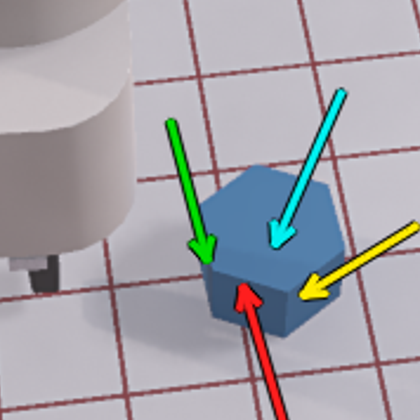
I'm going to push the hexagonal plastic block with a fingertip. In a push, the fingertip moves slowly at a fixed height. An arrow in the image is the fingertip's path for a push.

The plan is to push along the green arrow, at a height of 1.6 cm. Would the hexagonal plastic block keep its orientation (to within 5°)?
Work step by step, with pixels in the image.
The push goes from (170, 122) to (206, 259).
In the image, it goes mostly down.
The center of mass is at (269, 251). Projected to the push's height, it's at (270, 247).
The push's line passes left of the center of mass.
Pushing down, left of the center of mass, turns it counterclockwise.
Answer: No.
